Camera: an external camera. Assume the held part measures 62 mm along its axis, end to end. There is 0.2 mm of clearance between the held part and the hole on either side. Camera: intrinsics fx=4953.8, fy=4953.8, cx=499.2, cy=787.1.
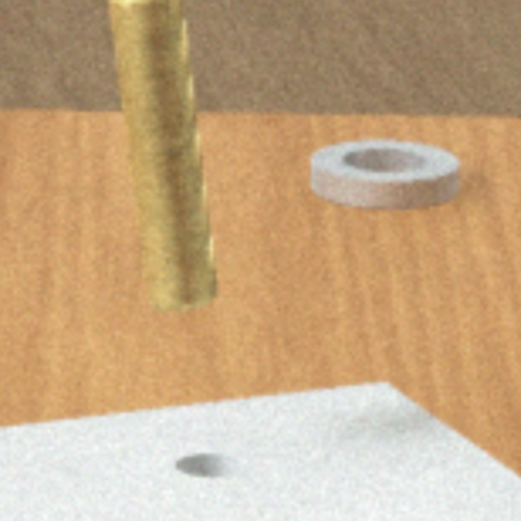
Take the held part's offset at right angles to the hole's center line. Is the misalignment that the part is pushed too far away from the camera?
Yes

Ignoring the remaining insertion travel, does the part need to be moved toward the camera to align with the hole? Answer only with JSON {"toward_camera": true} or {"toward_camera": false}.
{"toward_camera": true}

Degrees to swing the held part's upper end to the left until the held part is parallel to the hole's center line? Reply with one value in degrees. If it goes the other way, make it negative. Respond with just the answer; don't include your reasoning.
-8

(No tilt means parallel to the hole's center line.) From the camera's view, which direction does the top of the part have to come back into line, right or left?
Right
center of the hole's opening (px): (211,465)
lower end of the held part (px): (184,304)
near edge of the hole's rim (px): (211,477)
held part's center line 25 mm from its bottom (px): (148,25)
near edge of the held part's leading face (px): (183,310)
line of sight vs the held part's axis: 77°
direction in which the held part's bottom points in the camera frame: [0.10, 0.94, 0.32]
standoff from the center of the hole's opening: 13 mm
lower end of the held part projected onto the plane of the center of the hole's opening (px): (182,447)
